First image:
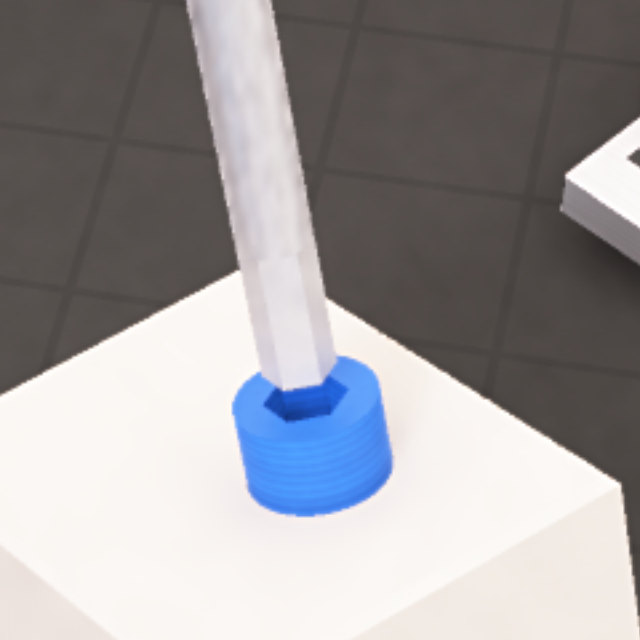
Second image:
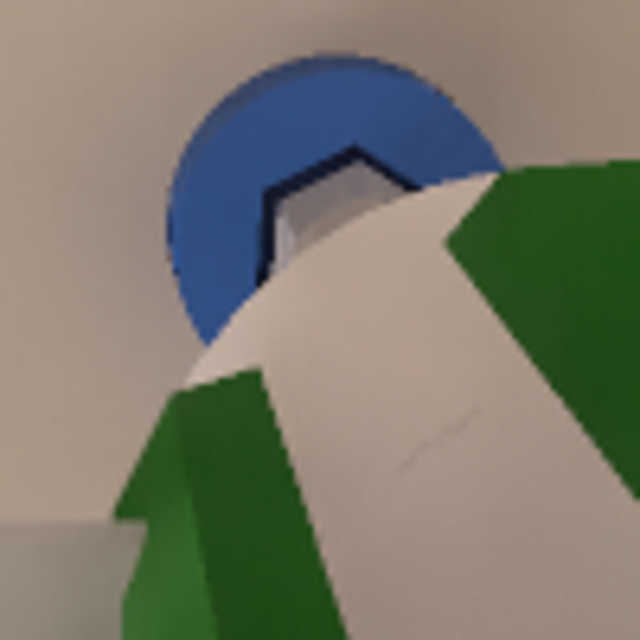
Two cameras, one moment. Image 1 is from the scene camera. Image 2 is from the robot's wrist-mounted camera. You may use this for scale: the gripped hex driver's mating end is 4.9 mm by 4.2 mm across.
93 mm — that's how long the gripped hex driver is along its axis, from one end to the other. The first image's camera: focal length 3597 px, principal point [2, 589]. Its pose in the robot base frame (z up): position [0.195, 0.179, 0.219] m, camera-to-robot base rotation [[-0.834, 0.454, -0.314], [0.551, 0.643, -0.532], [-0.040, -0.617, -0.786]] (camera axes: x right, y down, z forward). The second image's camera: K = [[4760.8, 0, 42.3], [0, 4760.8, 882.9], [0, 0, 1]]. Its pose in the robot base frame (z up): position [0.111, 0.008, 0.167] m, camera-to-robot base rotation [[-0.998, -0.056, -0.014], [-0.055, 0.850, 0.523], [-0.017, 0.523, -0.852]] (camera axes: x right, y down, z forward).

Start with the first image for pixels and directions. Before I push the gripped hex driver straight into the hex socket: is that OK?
Yes. It's lined up and straight, so push it straight in.
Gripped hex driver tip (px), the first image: [300, 372]
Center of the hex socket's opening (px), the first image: [305, 397]
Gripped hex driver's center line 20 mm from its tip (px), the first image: [247, 97]
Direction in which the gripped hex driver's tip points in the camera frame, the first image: [0.21, 0.78, 0.59]
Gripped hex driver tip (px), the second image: [352, 250]
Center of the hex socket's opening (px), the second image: [347, 246]
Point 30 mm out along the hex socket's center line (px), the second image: [435, 400]
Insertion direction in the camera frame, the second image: [0.00, -0.24, 0.97]
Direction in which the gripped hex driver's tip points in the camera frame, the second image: [0.00, -0.24, 0.97]
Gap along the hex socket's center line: 2 mm
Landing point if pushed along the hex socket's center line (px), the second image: [347, 242]
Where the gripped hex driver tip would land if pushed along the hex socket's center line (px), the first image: [304, 396]

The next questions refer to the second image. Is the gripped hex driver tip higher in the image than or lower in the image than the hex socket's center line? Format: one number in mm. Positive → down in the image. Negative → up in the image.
0
